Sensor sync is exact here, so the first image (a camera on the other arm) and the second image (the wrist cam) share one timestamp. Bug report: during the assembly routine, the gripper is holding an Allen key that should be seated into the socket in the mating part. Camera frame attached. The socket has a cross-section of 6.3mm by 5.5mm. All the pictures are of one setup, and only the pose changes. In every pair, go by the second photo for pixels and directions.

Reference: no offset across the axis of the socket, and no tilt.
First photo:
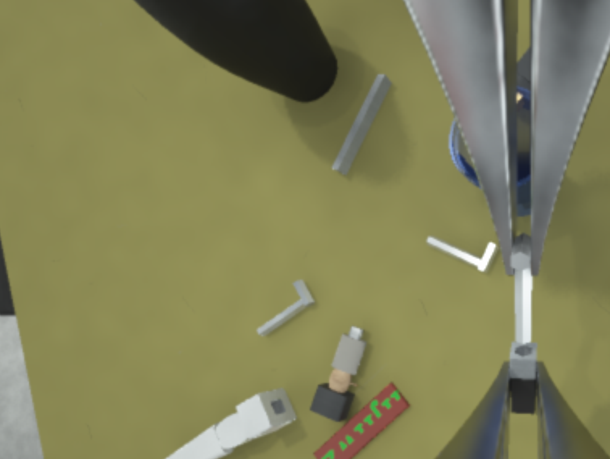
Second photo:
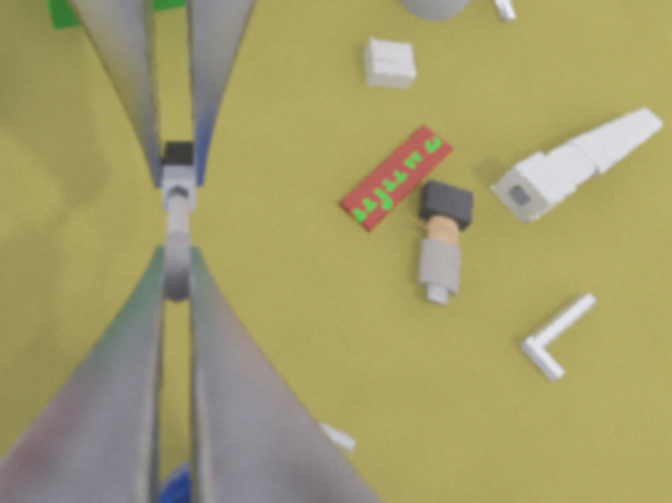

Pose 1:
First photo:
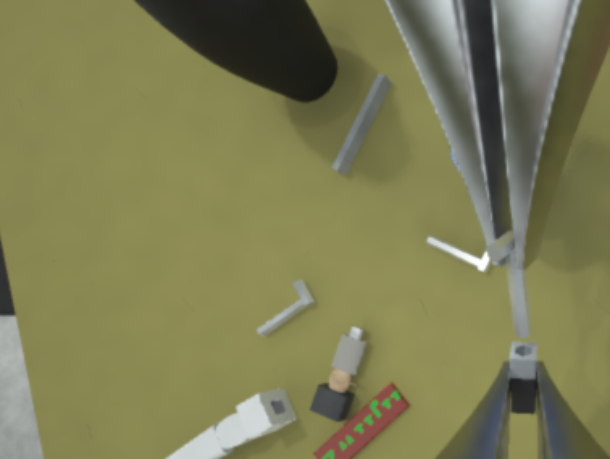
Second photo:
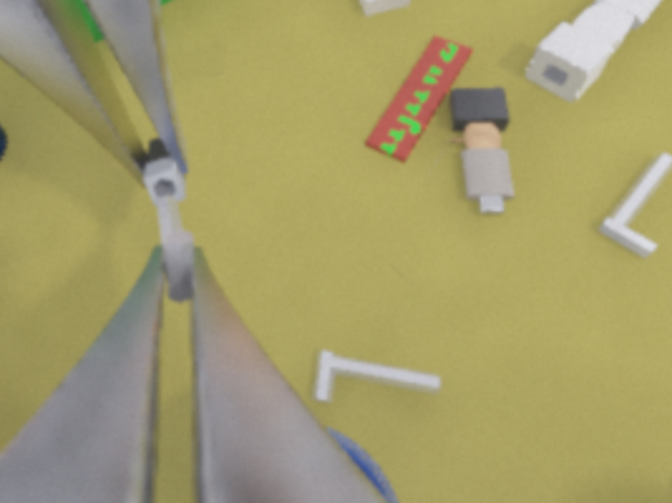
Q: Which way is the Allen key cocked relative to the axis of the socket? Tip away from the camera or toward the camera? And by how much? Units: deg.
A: away, 0.3°
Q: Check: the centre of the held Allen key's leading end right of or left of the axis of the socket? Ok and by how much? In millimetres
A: right, 1 mm
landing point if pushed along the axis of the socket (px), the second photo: [167, 193]

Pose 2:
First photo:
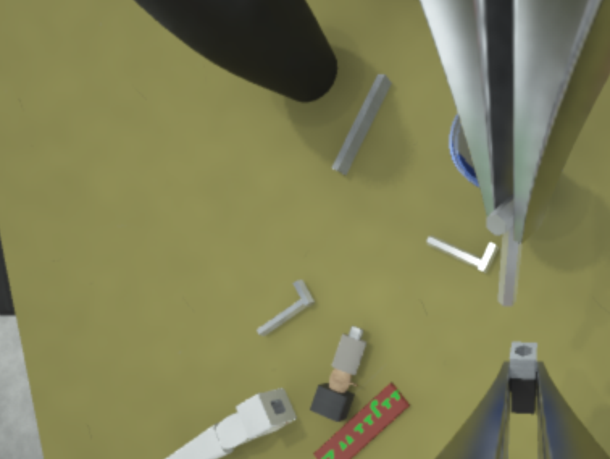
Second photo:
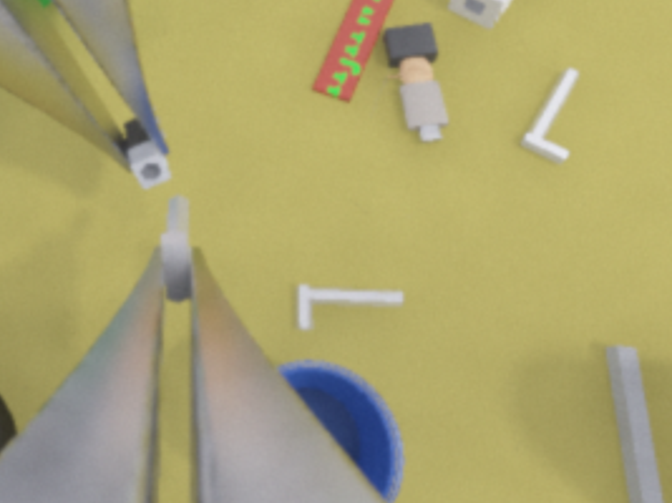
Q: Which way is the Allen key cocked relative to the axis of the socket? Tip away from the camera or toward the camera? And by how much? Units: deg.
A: away, 8.8°
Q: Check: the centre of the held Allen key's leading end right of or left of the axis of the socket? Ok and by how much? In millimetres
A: right, 5 mm
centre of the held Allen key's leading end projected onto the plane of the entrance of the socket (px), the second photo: [167, 164]
